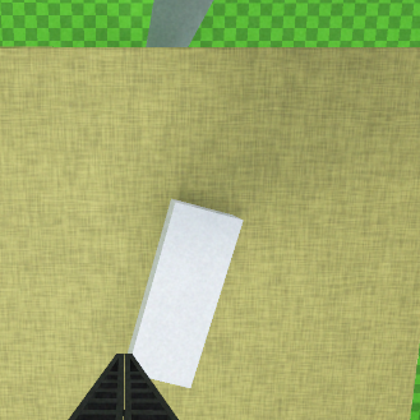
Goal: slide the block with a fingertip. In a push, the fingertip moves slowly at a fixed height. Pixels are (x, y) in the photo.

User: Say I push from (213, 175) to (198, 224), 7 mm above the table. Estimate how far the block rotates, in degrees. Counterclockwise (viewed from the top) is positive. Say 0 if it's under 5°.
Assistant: 0
